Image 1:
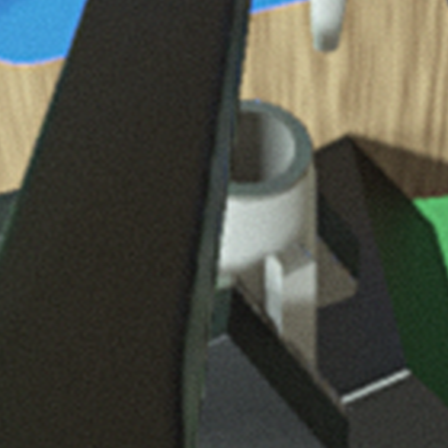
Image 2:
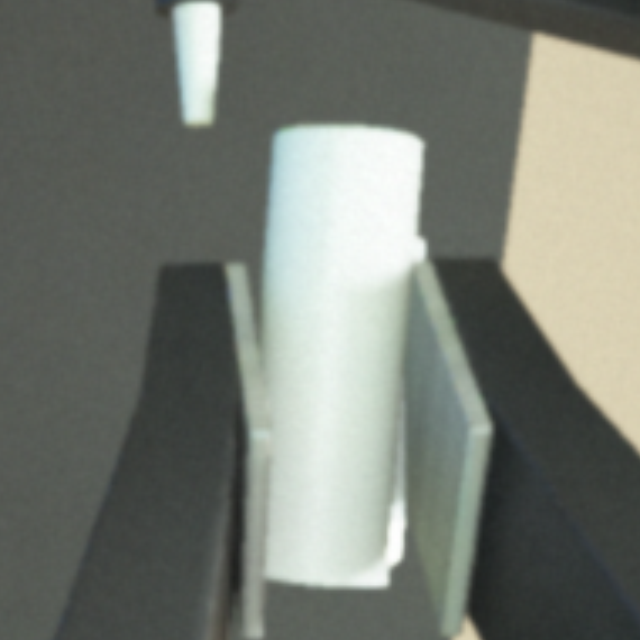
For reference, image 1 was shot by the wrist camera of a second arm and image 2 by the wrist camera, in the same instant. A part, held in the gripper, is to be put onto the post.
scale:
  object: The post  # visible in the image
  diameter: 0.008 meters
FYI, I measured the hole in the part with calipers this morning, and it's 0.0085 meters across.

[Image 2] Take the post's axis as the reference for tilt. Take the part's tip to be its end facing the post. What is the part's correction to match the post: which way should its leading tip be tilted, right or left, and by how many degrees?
Left, 6 degrees
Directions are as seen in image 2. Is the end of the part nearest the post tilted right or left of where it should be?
right
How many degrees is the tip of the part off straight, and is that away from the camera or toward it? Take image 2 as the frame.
2°, toward the camera
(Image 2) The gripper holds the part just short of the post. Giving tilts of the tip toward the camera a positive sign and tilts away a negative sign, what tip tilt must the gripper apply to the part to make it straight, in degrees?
-2°
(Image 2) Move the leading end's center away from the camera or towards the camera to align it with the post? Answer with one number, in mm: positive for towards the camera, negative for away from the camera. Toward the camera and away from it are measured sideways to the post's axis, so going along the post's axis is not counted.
-4.9
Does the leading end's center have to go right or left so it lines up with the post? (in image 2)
left
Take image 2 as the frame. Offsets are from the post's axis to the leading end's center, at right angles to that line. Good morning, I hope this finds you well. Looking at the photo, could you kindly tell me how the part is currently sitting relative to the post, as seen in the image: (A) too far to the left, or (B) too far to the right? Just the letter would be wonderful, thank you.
B
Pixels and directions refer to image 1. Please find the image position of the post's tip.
(326, 44)
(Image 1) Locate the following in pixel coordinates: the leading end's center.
(246, 146)
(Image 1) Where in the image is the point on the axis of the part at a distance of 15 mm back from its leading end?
(250, 257)
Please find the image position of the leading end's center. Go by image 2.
(347, 137)
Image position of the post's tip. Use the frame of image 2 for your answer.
(198, 122)
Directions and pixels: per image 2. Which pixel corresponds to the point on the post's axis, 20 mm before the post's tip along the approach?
(203, 353)
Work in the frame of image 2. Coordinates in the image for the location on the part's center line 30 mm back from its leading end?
(318, 502)
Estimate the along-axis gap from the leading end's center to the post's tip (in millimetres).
2.8 mm
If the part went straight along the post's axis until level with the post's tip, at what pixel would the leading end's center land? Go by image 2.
(347, 104)
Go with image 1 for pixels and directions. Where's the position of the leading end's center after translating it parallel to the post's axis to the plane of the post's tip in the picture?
(247, 122)
